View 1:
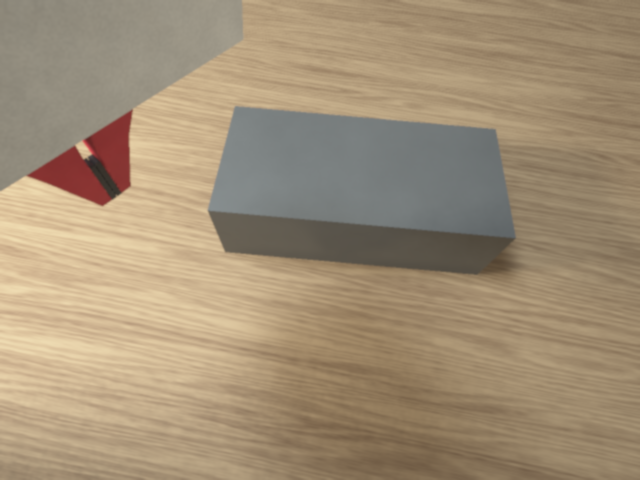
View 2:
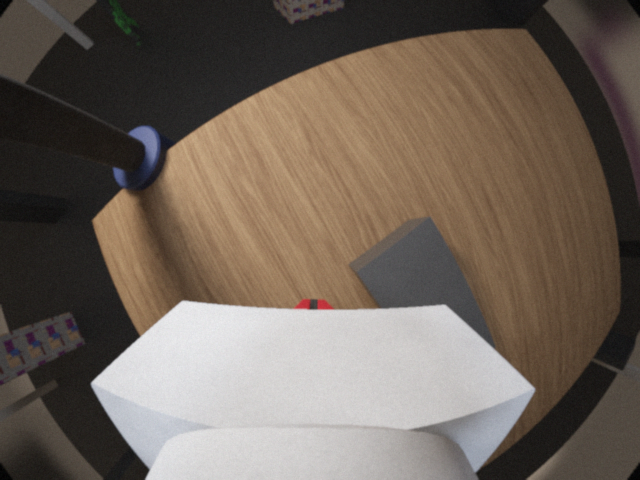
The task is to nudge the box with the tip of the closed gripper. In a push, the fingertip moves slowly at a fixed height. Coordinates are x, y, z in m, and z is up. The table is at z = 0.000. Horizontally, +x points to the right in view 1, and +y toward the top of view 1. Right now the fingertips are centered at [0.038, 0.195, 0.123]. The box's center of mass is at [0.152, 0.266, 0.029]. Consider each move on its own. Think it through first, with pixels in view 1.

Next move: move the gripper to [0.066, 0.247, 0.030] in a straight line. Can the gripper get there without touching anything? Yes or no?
Path of the gripper's tip: [114, 193] to [234, 209]
Height above the table: 0.123 m to 0.030 m
After 0.079 m, a finger hits the box at [216, 206].
Answer: No

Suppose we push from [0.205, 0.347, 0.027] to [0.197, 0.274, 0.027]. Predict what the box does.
Center of mass: [357, 191]
Path: [417, 113] to [417, 185]
Looking along the push, its line passes 0.043 m left of the center of mass.
Pushing on the left turns it clockwise.
Answer: It slides, and turns clockwise by about 20° (seen from above).

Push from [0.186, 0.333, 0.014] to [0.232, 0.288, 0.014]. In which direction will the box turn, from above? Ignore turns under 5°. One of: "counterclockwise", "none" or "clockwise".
Center of mass: [357, 191]
Path: [392, 136] to [454, 181]
Looking along the push, its line passes 0.072 m left of the center of mass.
Pushing on the left turns it clockwise.
Answer: clockwise
